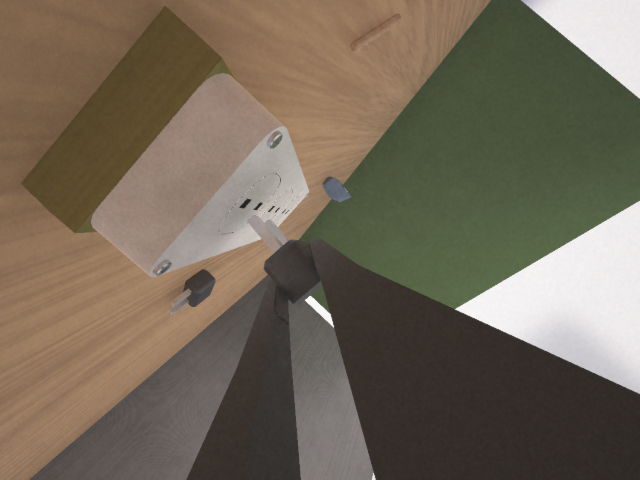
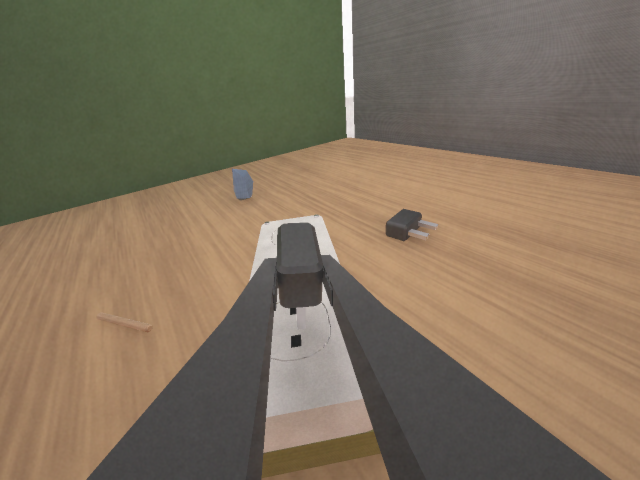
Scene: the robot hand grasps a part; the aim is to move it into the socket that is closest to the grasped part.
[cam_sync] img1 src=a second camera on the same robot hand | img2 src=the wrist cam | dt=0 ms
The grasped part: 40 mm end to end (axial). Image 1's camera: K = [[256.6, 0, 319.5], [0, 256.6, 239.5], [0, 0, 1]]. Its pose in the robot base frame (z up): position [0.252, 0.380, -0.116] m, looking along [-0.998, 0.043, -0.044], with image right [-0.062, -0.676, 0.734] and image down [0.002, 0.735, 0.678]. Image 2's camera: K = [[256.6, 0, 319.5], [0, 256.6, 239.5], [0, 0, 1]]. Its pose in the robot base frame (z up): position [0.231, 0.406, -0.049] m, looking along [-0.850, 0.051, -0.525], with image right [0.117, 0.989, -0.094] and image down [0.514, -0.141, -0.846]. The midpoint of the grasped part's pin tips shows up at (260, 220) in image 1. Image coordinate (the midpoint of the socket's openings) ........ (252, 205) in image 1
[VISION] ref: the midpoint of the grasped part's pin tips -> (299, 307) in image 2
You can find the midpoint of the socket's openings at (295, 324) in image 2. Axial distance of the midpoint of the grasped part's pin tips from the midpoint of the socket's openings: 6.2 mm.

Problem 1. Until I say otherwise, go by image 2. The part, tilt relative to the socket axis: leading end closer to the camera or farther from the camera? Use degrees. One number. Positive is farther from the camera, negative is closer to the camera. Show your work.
If it were straight, the part would be seen about 50° from end-on
It's seen about 43° from end-on
Its back end leans 50 - 43 = 7° closer to the camera, so its leading end points farther from the camera
So: 7
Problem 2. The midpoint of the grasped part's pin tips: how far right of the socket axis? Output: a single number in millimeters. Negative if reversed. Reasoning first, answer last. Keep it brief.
Leading end at (299, 307), socket at (295, 324)
Gap along the axis ≈ 6.2 mm
Pushed straight in, it lands at (301, 316)
Its miss has a component of 7.5 px right
Scale that way ≈ 1.94 px/mm
Offset = 7.5 / 1.94 = 3.9 mm
So: 3.9
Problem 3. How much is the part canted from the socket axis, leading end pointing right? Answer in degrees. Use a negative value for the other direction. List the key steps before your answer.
Leading end at (299, 307)
30 mm back along its center line: (298, 260)
If it were straight, that would be at (290, 257)
The difference has a component of 6.7 px right
At about 2.17 px/mm, that's 6.7 / 2.17 = 3.1 mm
Its back end leans asin(3.1 / 30) = 6° that way, so its leading end points left
So: -6
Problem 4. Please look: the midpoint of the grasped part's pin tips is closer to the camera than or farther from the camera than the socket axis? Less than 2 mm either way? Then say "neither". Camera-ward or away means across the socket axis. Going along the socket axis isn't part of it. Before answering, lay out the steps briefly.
Image 2: leading end at (299, 307), socket at (295, 324)
Image 1: leading end at (260, 220), socket at (252, 205)
Let g be the gap along the axis, d the offset away from image 2's camera, and s the offset to the right in image 2
s ≈ 3.9 mm
In image 2 it looks 7.7 mm out along the axis: 0.73 g + 0.68 d - 0.01 s = 7.7
In image 1 it looks 7.2 mm out along the axis: 0.98 g + 0.21 d + 0.05 s = 7.2
Solving: g = 6.1 mm, d = 4.8 mm
So: Farther
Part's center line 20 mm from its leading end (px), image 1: (287, 252)
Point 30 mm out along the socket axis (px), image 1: (302, 250)
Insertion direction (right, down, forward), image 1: [-0.74, -0.67, -0.06]
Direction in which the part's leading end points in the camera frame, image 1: [-0.65, -0.76, 0.06]
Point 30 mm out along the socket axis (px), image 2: (285, 275)
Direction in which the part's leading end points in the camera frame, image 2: [-0.02, 0.85, 0.53]
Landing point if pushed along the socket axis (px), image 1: (250, 211)
